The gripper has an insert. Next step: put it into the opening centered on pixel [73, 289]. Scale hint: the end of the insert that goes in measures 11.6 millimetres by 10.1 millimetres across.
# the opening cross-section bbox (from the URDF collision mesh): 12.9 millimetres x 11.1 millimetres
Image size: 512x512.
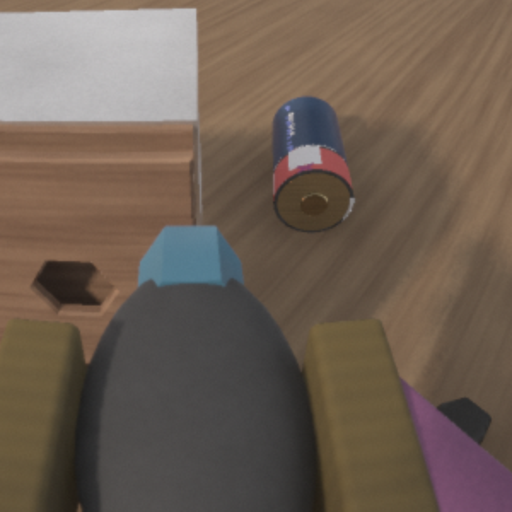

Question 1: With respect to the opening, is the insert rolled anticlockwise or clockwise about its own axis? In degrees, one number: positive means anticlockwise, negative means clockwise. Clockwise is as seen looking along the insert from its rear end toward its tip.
-2

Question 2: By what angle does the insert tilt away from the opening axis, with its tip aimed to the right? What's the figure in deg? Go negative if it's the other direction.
0

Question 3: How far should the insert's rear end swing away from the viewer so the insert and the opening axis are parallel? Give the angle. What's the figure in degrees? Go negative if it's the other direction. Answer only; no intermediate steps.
+5

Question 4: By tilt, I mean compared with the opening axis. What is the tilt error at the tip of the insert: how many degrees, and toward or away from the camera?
5° away from the camera

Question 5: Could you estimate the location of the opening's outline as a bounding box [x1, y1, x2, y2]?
[34, 262, 114, 314]

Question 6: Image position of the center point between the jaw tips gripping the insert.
[194, 369]

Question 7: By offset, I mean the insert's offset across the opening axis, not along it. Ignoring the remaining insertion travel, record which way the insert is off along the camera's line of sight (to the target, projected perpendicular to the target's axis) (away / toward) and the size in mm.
Toward, 20.7 mm

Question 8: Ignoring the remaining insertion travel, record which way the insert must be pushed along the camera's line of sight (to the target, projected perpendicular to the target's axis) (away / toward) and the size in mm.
Away, 20.7 mm

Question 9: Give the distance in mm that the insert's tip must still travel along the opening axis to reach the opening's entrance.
11.9 mm

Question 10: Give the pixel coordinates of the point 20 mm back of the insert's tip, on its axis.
[193, 389]

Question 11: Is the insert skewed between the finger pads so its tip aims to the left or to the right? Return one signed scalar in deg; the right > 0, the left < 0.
-1

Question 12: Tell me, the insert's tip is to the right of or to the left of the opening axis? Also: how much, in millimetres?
right, 14.5 mm

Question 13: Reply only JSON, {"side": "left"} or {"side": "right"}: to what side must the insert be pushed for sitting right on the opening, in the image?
{"side": "left"}

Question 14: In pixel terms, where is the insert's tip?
[190, 259]

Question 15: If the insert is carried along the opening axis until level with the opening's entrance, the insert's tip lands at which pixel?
[190, 198]

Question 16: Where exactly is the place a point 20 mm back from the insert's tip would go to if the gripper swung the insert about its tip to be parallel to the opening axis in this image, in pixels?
[189, 398]
